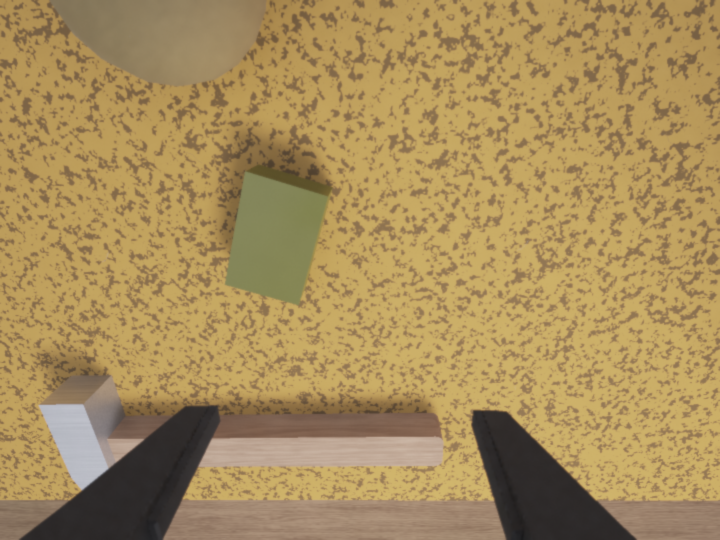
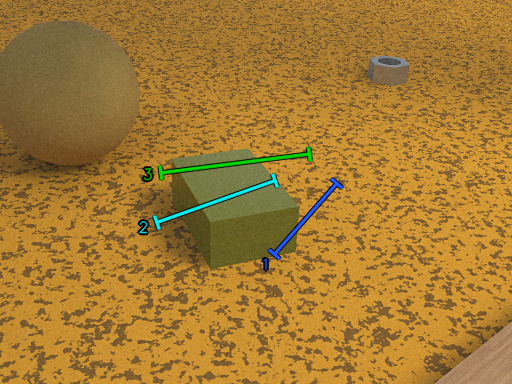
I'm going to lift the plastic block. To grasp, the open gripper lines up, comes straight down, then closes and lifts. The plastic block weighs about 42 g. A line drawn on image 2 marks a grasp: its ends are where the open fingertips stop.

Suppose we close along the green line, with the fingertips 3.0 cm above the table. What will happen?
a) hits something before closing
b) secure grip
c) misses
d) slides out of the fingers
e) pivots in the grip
c
